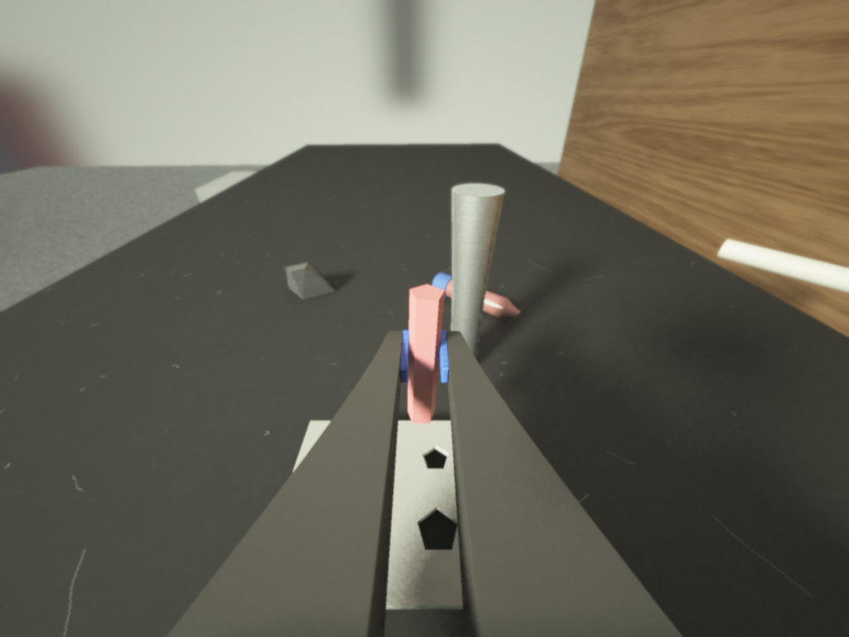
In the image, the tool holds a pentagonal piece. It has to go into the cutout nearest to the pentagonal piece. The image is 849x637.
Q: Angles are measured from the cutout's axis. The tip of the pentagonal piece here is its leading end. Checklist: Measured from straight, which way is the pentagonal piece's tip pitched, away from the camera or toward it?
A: The tip is pitched 3° toward the camera.

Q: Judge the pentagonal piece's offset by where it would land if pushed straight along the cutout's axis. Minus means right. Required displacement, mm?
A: -6 mm

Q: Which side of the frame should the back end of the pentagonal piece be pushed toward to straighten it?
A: Left
